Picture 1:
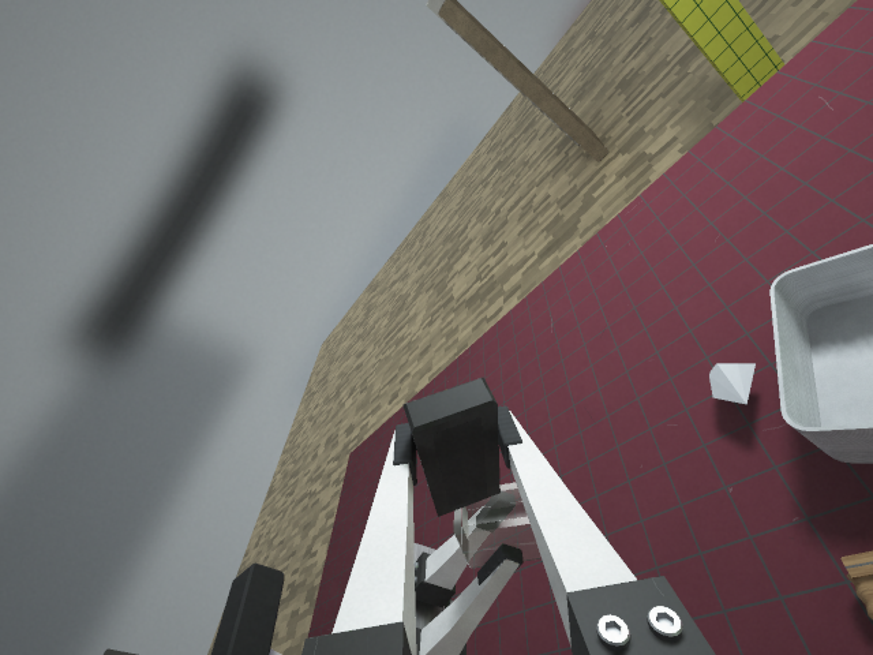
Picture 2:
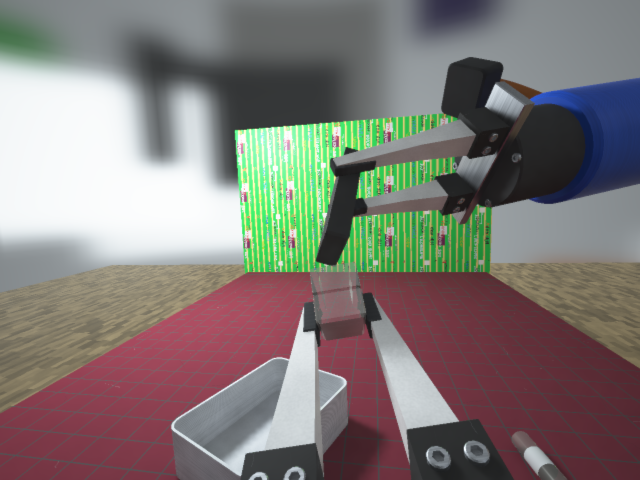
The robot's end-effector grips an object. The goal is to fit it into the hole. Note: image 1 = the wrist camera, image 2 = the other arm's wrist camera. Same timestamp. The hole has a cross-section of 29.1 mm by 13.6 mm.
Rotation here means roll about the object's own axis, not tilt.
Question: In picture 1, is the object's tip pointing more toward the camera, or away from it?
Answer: away

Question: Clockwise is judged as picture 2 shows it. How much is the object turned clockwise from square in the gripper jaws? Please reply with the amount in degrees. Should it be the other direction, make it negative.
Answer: 11
